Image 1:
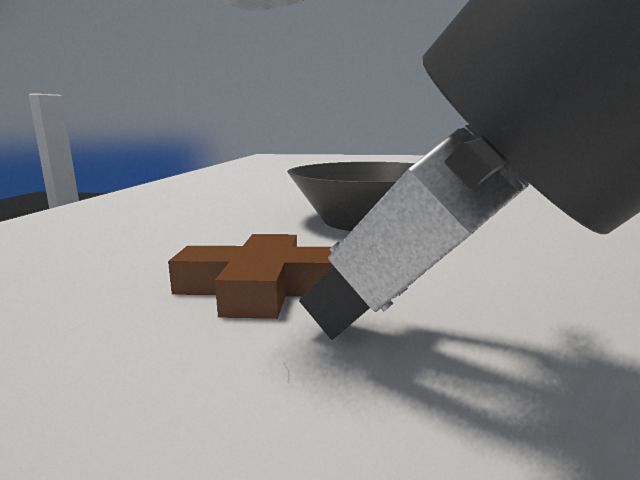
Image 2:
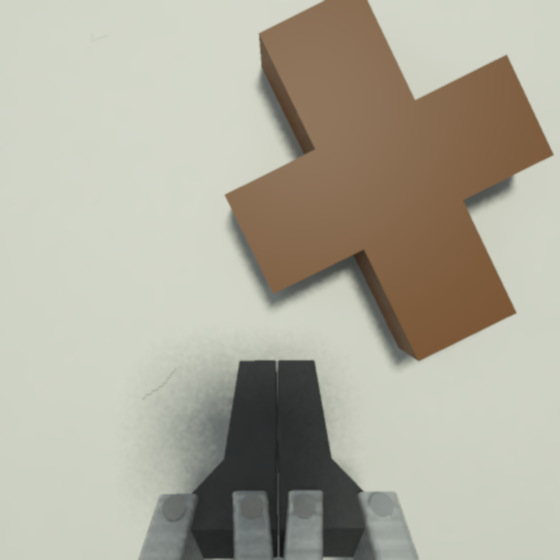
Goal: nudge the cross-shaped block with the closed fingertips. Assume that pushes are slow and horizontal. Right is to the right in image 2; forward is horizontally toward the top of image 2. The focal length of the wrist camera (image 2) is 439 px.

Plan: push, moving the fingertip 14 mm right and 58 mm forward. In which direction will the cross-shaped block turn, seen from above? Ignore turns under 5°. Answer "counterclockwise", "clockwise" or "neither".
clockwise
